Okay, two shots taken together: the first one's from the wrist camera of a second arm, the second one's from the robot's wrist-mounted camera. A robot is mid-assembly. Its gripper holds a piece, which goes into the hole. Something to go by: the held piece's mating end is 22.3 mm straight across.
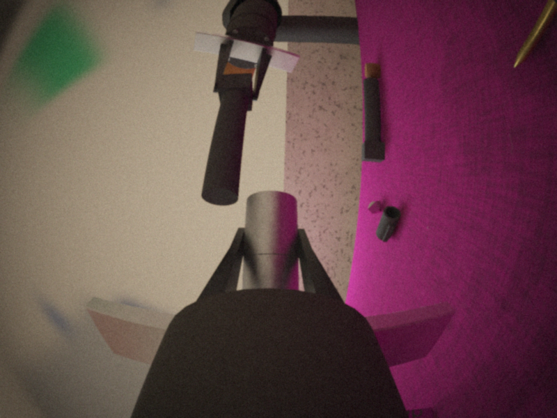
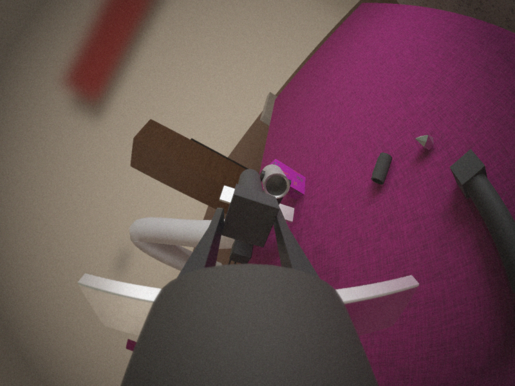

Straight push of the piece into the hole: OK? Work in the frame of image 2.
No. Tilt the piece's rear end 2.3 degrees to the far side, pivoting on its leading end. Shift the piece 27 mm right and 15 mm to the far side. Then slide it straight in.
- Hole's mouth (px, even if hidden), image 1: x=271, y=202
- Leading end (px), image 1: x=219, y=197
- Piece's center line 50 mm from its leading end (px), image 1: x=228, y=135
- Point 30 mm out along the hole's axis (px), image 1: x=272, y=159
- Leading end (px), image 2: x=249, y=179
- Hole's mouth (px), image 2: x=276, y=186
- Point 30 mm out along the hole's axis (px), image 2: x=280, y=195
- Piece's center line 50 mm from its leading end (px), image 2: x=249, y=191
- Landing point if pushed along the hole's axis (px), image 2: x=249, y=178
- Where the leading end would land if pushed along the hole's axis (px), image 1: x=219, y=200
